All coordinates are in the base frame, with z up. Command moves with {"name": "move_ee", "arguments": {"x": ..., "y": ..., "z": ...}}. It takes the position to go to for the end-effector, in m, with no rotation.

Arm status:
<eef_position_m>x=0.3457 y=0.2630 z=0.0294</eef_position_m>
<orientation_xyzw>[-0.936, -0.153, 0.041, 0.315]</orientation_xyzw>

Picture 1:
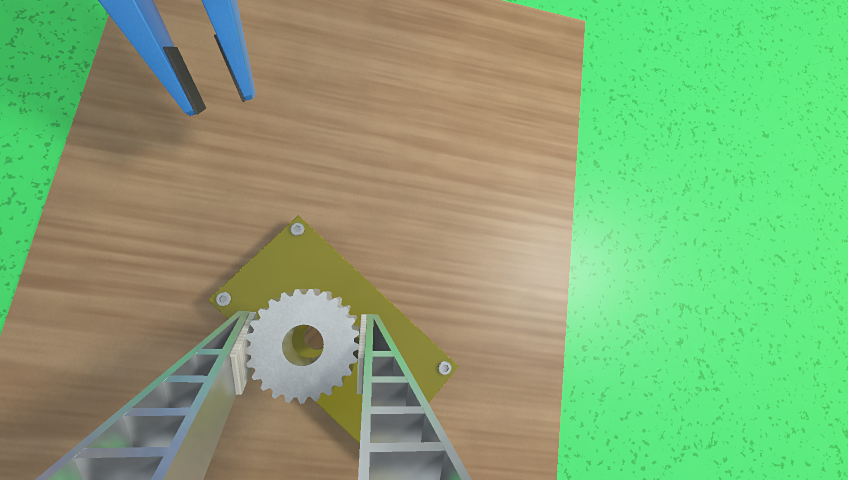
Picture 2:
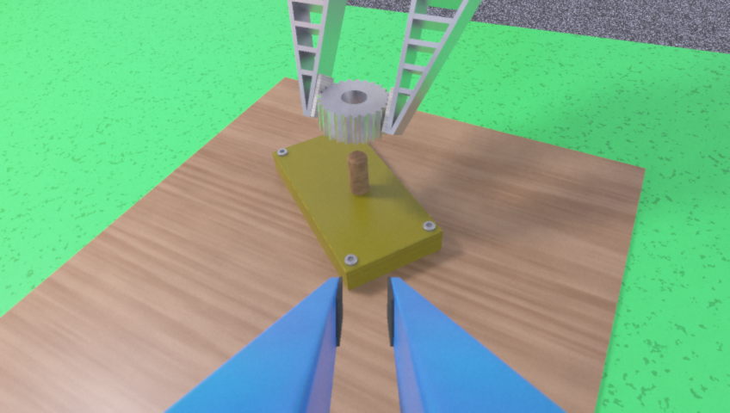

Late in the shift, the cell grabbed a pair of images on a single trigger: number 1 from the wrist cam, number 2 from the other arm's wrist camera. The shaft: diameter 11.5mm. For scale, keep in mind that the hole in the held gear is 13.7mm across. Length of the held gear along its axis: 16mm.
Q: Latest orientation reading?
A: [-0.936, -0.153, 0.041, 0.315]
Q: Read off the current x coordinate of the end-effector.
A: 0.3457 m
